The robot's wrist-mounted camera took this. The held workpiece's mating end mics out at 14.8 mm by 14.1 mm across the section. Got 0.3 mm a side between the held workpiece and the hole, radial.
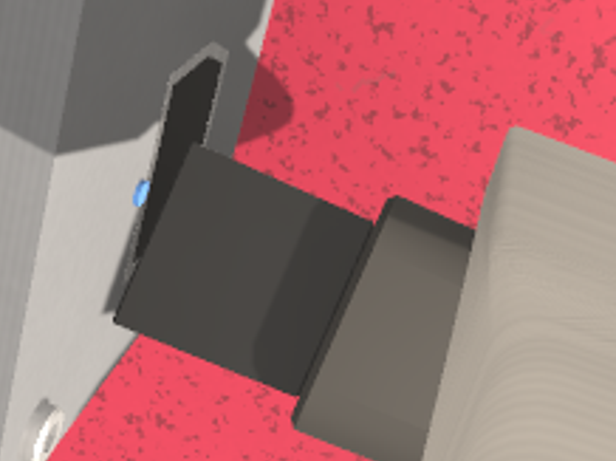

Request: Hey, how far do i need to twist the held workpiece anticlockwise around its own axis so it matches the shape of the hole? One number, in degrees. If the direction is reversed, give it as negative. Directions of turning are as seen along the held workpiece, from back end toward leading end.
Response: +24

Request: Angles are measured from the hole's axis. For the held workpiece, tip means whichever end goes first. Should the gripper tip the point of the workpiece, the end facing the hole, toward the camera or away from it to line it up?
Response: Away from it

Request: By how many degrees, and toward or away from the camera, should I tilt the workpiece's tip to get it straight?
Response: 2 degrees, away from the camera.
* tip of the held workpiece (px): (166, 230)
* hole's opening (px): (181, 147)
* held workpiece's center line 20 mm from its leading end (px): (398, 329)
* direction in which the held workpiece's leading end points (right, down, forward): [-0.90, -0.39, -0.21]
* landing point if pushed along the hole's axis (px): (151, 225)
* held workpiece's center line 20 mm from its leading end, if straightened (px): (405, 312)
